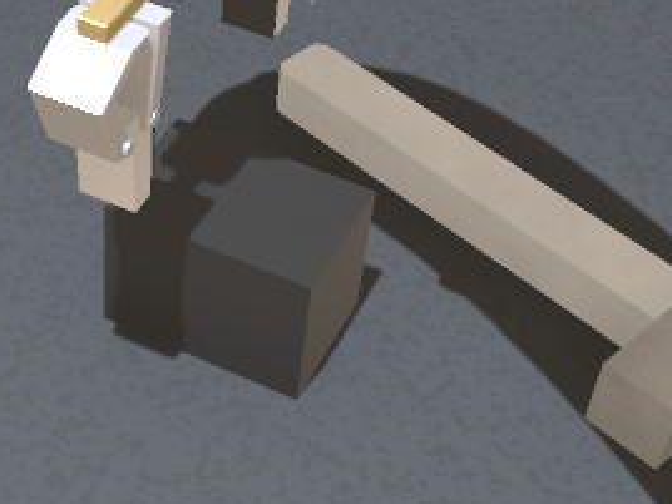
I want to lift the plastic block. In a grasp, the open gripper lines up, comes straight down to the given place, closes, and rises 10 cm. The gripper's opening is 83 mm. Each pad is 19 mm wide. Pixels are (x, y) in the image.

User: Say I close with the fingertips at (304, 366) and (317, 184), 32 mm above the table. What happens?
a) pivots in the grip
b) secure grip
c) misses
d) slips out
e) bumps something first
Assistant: b
